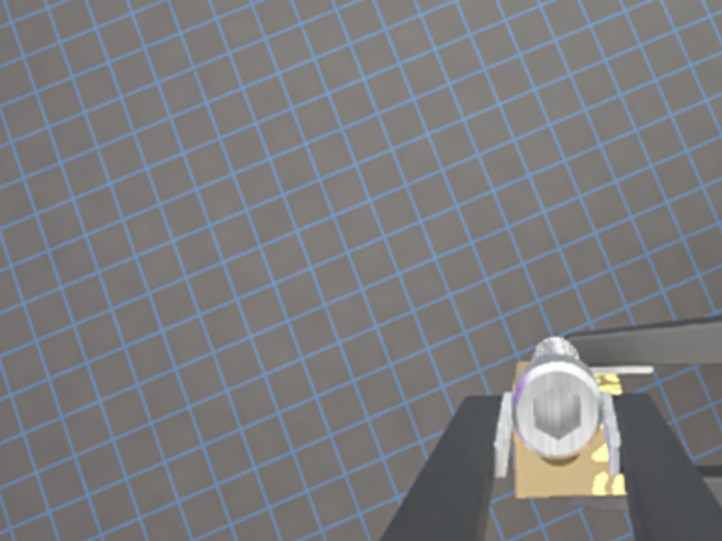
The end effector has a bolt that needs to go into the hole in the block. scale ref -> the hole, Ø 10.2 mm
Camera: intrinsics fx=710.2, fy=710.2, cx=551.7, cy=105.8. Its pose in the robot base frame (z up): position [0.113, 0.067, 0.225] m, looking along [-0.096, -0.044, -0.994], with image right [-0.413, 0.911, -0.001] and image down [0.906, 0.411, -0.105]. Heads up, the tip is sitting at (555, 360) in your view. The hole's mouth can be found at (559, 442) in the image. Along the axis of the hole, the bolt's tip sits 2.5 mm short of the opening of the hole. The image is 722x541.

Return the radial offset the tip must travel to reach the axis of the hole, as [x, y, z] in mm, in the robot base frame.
[15.9, 8.2, -0.5]
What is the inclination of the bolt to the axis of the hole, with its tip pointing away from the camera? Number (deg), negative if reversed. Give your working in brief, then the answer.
If it were straight, the bolt would be seen about 15° from end-on
It's seen about 14° from end-on
Its back end leans 15 - 14 = 1° towards the camera, so its tip points away from the camera
Answer: 1
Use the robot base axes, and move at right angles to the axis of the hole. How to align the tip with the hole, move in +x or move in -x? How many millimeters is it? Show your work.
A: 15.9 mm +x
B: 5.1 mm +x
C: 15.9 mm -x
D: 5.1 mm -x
Move right ≈ 0.6 mm, along [-0.43, 0.90, 0.00]
Move away from the camera ≈ 17.9 mm, along [0.90, 0.43, -0.03]
x: 0.6 × -0.43 + 17.9 × 0.9 = 15.9 mm
Answer: A
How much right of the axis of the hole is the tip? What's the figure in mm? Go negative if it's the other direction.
-0.6
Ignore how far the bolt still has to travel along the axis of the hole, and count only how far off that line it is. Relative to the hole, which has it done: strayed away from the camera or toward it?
toward
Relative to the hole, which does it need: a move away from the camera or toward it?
away
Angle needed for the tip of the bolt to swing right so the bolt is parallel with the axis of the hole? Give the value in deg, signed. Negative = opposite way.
1
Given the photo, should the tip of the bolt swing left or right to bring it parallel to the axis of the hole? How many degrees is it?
right, 1°
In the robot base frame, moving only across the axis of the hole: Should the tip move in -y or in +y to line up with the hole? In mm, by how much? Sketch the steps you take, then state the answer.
Move right ≈ 0.6 mm, along [-0.43, 0.90, 0.00]
Move away from the camera ≈ 17.9 mm, along [0.90, 0.43, -0.03]
y: 0.6 × 0.9 + 17.9 × 0.43 = 8.2 mm
Answer: +y, 8.2 mm
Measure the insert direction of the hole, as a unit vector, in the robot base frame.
[-0.03, -0.01, -1.00]
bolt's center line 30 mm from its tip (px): (557, 404)
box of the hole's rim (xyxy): [535, 417, 582, 466]
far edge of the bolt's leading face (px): (555, 383)
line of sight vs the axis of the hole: 21°
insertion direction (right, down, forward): [0.00, 0.07, 1.00]
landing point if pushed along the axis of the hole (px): (554, 356)
